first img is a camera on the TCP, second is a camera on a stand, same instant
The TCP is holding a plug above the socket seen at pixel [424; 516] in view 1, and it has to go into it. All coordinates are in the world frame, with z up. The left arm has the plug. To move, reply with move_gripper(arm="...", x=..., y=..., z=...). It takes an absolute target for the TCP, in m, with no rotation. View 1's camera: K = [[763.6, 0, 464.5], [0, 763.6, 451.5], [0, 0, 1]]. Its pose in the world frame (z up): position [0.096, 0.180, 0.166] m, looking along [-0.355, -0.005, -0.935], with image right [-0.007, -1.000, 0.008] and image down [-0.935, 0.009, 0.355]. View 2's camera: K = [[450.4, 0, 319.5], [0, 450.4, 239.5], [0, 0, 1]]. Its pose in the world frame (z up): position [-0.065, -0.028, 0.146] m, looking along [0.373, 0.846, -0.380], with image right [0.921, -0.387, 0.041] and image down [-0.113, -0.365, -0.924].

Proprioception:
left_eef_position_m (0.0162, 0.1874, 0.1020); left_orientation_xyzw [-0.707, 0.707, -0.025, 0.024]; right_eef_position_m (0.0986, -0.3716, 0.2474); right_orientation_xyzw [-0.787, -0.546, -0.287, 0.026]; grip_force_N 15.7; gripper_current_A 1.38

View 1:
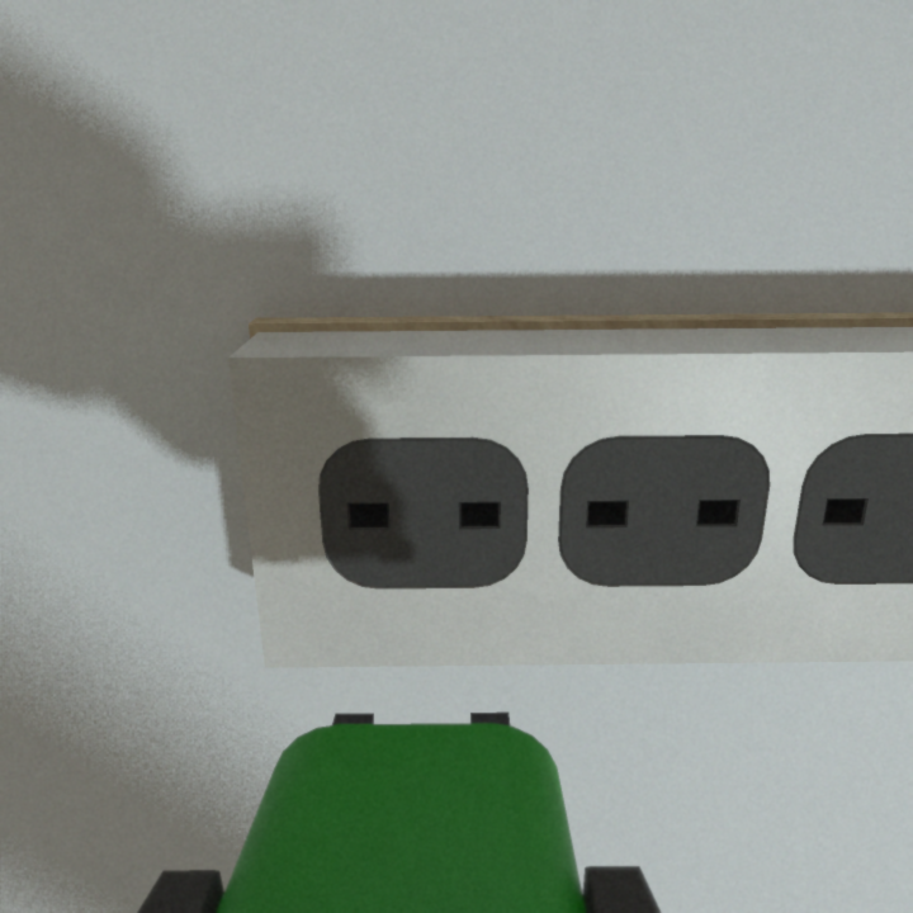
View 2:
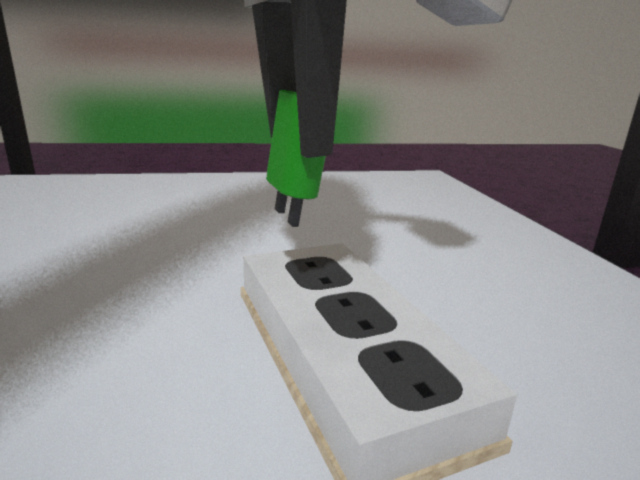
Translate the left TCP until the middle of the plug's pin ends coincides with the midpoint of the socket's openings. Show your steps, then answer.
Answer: Now at (0.0162, 0.1874, 0.1020)
Move by (0.0205, 0.0007, -0.0355)
x: 0.0162 + 0.0205 = 0.0367
y: 0.1874 + 0.0007 = 0.1881
z: 0.1020 - 0.0355 = 0.0665
Final answer: move_gripper(arm="left", x=0.0367, y=0.1881, z=0.0665)
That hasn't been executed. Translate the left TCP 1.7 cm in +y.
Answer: move_gripper(arm="left", x=0.0162, y=0.2044, z=0.1020)
